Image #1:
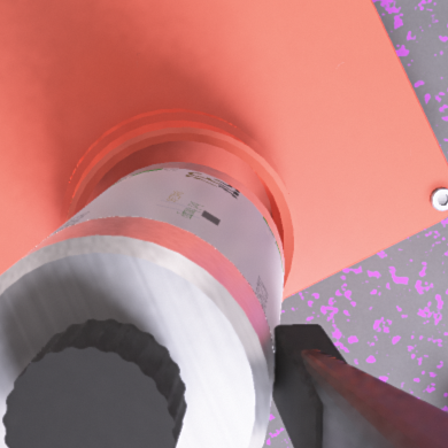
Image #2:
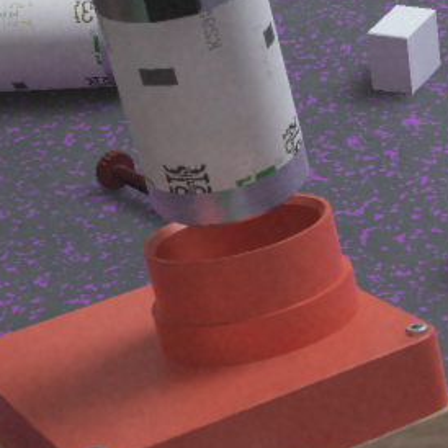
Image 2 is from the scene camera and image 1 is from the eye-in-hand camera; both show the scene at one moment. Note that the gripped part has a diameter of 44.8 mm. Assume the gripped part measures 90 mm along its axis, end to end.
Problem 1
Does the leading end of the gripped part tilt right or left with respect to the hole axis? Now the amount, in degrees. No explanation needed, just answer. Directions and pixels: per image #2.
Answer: 1.0° right
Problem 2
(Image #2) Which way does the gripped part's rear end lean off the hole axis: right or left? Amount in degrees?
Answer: 1.0° left
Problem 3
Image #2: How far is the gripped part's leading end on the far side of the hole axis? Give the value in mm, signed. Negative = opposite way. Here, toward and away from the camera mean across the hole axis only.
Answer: -1.2
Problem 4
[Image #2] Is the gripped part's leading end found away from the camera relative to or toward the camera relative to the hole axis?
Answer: Toward
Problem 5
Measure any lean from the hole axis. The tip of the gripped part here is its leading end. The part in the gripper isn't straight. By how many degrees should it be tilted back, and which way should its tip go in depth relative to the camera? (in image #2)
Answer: 11.0°, tip toward the camera
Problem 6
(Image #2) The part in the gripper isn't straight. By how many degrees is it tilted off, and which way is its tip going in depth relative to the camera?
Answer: 11.0°, tip away from the camera
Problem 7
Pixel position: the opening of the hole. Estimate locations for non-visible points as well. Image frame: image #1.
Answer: [181, 245]
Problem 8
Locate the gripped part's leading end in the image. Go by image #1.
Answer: [180, 262]
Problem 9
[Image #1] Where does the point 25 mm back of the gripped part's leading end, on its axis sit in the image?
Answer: [163, 293]
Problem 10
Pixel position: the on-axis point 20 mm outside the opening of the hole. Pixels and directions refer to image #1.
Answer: [187, 265]
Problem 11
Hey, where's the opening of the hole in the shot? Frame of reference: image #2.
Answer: [236, 227]
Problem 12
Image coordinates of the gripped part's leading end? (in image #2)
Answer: [232, 190]
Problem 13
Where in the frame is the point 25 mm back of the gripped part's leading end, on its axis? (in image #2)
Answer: [211, 111]
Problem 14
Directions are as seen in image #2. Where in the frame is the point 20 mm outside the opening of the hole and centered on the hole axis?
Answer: [220, 161]
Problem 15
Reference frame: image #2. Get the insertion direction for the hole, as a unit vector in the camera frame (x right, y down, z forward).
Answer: [0.17, 0.93, 0.32]
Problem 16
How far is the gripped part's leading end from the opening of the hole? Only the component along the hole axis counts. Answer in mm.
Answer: 11.3 mm
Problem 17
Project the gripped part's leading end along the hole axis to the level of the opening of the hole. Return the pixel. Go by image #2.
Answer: [241, 227]
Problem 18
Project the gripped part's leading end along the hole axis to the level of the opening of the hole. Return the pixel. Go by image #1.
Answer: [177, 251]
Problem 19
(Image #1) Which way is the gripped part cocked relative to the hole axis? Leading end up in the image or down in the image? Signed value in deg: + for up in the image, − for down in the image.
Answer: 0.7
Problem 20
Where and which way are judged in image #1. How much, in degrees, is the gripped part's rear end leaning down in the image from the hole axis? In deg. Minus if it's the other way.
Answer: 0.7
